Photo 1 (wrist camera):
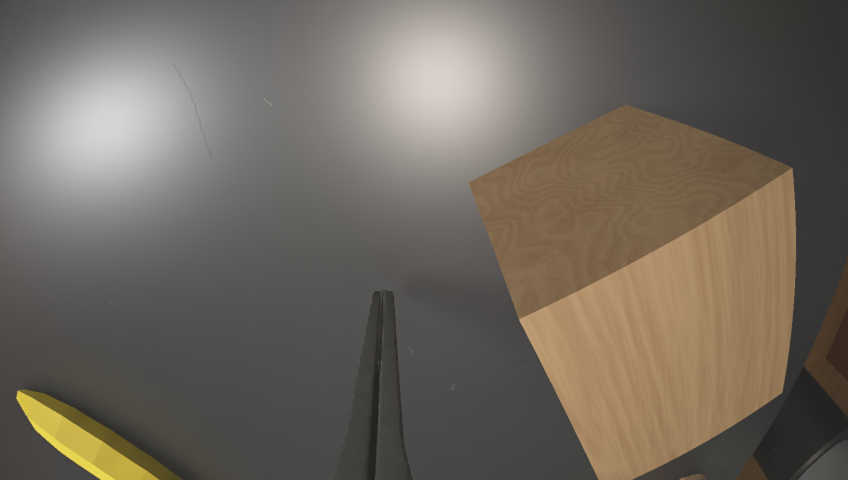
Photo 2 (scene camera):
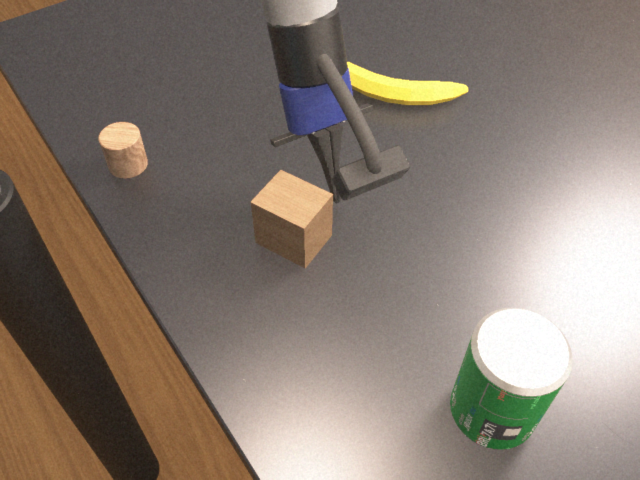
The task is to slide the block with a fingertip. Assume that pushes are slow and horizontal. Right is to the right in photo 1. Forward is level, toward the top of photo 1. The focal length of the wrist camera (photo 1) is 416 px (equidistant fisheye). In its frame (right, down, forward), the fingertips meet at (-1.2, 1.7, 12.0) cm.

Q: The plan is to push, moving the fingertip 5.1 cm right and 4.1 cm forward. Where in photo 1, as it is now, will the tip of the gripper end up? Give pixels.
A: (572, 159)

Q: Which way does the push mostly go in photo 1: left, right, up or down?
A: right

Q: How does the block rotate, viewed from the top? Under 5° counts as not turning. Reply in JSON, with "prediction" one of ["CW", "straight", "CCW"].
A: {"prediction": "CW"}

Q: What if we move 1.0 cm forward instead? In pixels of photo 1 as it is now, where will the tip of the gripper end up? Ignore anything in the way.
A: (382, 267)

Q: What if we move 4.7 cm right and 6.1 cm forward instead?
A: (566, 84)

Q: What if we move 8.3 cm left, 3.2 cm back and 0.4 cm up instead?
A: (168, 369)

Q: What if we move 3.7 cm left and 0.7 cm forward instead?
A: (262, 276)
